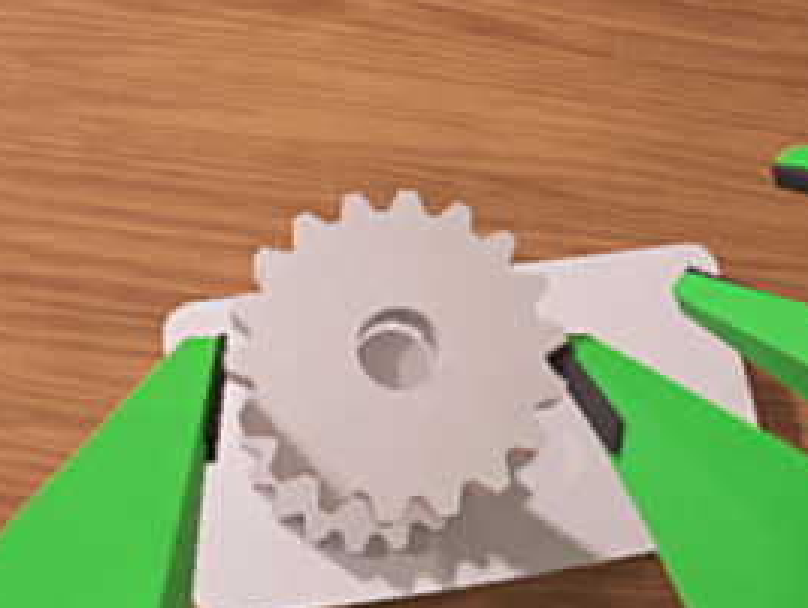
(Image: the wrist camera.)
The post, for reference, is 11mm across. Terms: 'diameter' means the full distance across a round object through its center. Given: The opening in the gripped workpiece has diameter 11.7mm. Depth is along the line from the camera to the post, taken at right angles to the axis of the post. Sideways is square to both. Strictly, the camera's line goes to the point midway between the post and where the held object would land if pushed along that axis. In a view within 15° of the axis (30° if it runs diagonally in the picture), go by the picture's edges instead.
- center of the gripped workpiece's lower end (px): (393, 362)
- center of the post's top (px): (391, 366)
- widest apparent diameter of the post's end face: 77 px
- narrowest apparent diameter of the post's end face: 74 px
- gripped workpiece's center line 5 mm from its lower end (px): (398, 352)
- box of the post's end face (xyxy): [352, 329, 429, 404]
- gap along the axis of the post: 3 mm
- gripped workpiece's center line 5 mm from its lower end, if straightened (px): (398, 352)
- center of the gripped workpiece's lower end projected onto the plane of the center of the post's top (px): (391, 366)
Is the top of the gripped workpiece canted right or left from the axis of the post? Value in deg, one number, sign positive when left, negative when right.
0
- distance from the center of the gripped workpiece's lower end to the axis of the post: 0 mm
